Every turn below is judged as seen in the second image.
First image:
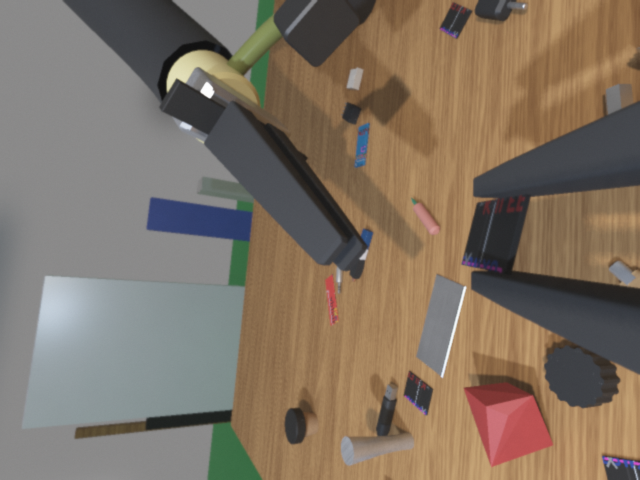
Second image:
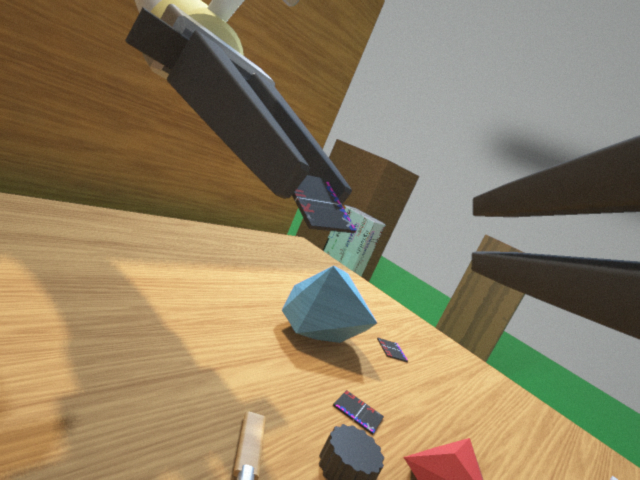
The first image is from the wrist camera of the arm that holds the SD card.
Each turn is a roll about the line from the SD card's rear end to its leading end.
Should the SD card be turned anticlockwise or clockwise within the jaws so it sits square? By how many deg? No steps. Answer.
Clockwise, 13°

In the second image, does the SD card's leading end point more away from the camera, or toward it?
Toward

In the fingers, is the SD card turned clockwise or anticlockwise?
Anticlockwise
